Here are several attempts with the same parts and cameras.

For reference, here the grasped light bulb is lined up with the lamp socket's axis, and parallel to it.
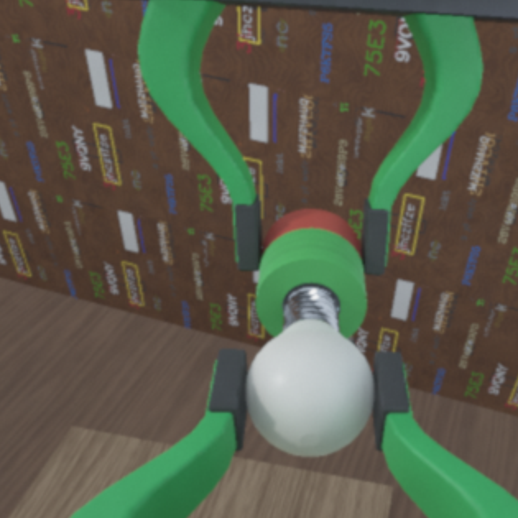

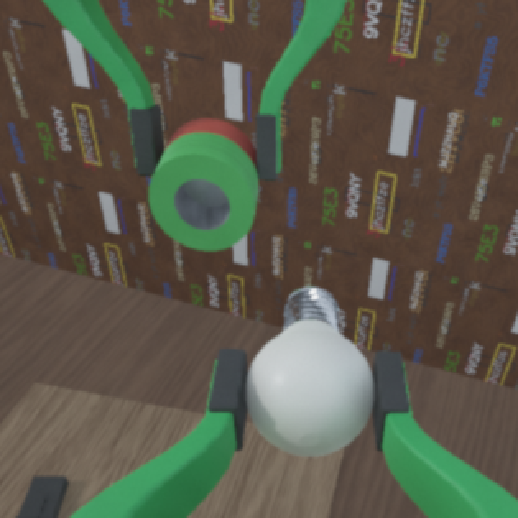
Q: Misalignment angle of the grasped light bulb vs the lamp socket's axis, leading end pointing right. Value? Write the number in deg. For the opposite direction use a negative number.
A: 0
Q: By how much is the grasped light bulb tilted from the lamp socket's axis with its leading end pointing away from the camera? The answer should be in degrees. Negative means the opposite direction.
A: 0

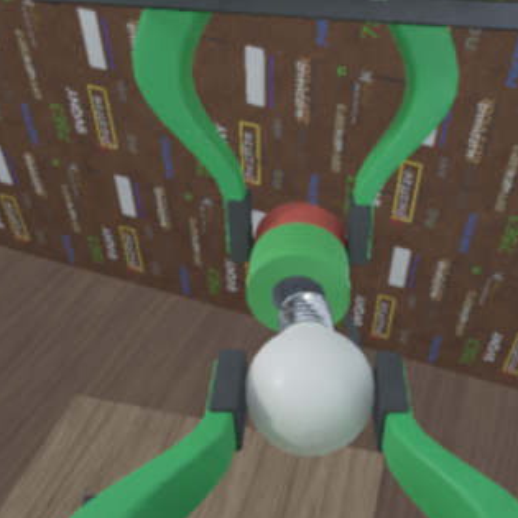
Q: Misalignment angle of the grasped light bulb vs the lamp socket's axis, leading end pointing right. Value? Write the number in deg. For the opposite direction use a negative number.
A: -3
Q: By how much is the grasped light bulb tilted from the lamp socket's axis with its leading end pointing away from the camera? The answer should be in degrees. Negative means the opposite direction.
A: 8

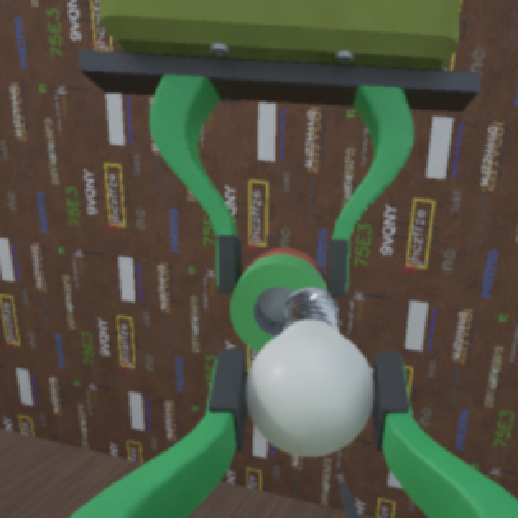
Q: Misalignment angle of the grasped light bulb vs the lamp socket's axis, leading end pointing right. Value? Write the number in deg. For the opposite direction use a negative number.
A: 0
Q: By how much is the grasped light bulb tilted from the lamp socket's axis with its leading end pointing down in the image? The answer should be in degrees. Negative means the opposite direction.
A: -21

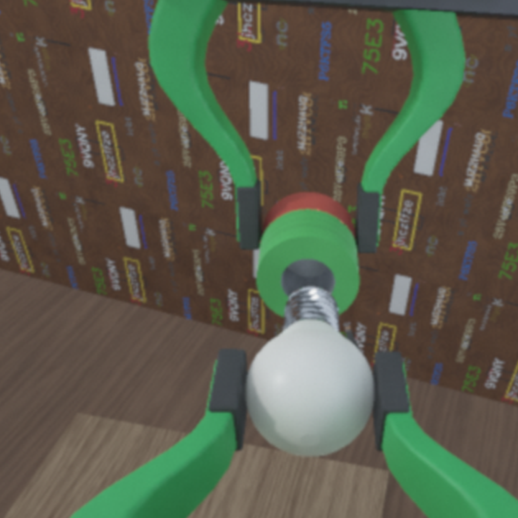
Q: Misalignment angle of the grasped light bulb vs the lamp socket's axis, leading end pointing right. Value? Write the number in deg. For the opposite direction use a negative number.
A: 0
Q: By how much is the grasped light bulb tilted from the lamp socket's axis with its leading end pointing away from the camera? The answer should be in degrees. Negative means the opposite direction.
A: 0

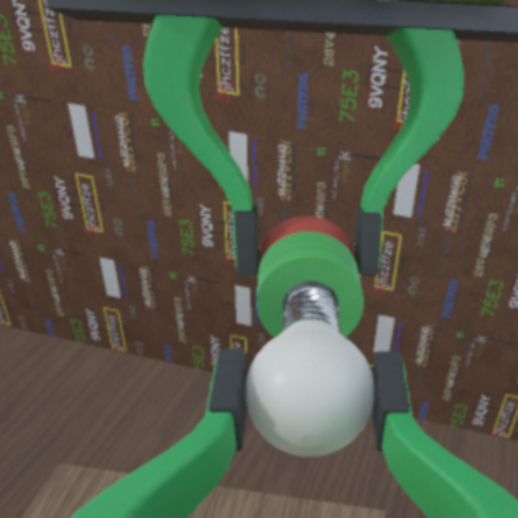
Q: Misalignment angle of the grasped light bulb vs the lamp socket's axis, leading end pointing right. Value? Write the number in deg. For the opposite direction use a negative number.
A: 3
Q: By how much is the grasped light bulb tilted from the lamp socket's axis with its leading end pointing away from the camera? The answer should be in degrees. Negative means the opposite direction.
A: -5
